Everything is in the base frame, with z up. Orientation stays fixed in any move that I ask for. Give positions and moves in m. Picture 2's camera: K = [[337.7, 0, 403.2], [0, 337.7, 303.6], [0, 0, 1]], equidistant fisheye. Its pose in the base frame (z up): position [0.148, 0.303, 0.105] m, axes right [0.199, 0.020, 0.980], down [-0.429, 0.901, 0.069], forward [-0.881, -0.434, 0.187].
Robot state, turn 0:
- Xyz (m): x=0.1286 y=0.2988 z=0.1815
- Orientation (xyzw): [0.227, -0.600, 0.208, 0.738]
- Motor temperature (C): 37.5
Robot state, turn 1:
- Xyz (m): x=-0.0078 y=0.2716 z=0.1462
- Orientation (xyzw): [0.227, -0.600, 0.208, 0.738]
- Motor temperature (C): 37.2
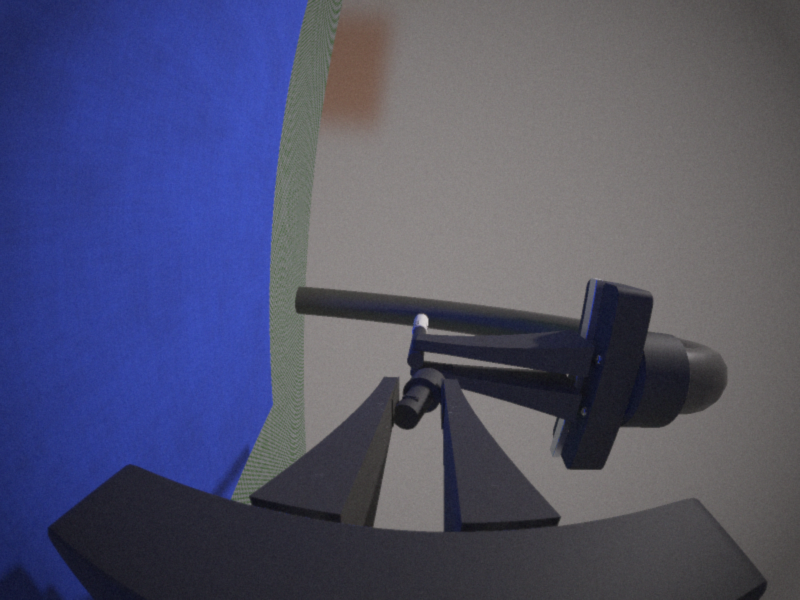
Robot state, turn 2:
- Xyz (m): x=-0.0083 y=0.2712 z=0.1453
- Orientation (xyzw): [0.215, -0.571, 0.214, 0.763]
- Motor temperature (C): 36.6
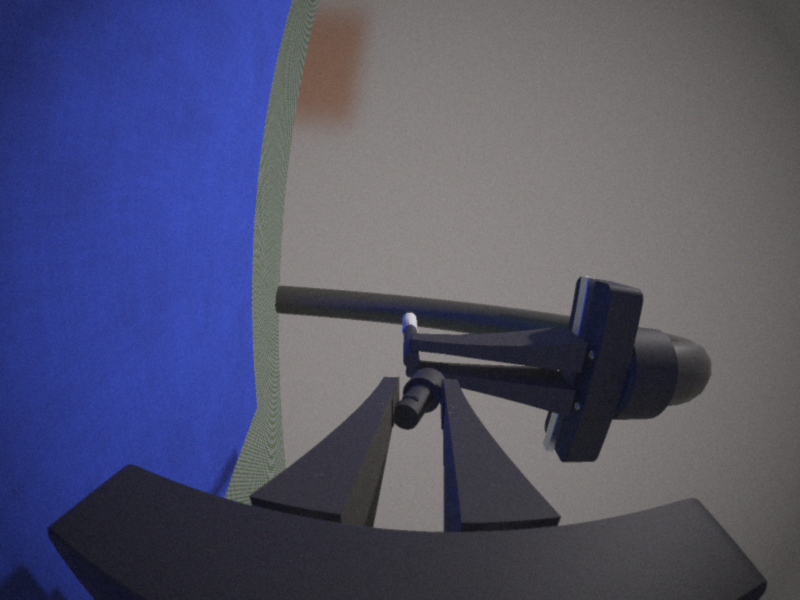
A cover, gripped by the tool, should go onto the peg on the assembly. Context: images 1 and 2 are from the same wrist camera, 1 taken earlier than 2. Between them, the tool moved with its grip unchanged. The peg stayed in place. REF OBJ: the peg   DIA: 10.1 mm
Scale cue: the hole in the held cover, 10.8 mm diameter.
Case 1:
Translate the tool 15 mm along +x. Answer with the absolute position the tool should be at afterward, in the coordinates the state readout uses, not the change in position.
x=0.0067 y=0.2712 z=0.1453
